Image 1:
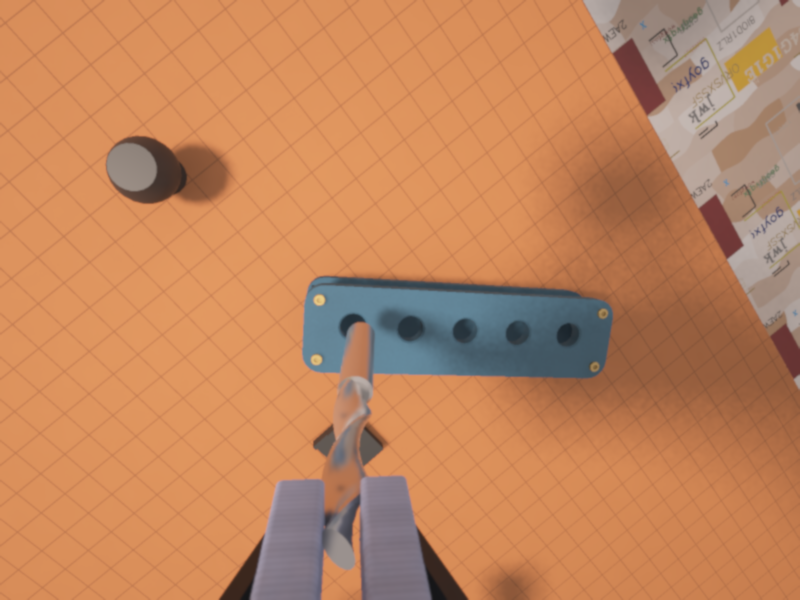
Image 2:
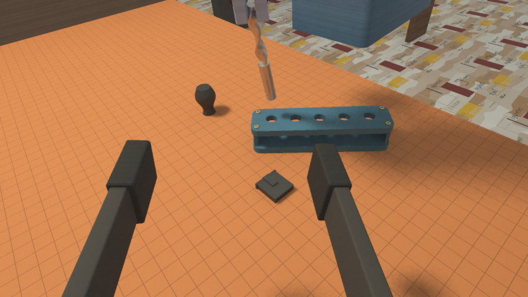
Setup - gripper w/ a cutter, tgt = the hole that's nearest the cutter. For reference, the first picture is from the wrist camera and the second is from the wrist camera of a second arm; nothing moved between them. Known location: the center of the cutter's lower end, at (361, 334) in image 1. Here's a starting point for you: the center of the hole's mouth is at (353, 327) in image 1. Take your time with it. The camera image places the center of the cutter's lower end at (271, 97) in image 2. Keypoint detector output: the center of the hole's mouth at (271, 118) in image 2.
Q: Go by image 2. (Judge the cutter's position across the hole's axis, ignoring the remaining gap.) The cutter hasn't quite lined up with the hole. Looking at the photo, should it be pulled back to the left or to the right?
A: It should be pulled back to the left.
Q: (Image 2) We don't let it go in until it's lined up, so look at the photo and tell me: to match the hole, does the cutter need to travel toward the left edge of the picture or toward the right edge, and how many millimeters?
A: Toward the left edge, 1.3 mm
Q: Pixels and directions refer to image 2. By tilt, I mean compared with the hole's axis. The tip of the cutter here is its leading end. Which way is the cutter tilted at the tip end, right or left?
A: Right
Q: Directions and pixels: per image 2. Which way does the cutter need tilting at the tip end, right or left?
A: Left
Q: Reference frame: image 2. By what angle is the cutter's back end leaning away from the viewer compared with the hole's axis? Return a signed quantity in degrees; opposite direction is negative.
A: -9
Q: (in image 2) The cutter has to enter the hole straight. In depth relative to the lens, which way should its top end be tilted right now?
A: Away from the lens
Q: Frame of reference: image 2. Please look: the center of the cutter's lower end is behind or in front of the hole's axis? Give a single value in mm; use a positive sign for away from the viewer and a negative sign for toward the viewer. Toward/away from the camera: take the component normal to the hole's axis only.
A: 2.7
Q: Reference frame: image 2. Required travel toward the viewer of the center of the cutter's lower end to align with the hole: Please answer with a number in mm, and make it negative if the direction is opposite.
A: 2.7
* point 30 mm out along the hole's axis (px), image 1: (359, 350)
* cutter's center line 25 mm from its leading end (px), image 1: (357, 369)
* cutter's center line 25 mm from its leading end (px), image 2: (266, 75)
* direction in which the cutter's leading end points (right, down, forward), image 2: [0.18, 0.62, 0.77]
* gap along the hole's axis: 20.6 mm
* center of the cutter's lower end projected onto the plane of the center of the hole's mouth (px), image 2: (272, 116)
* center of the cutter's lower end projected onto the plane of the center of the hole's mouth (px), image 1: (356, 320)
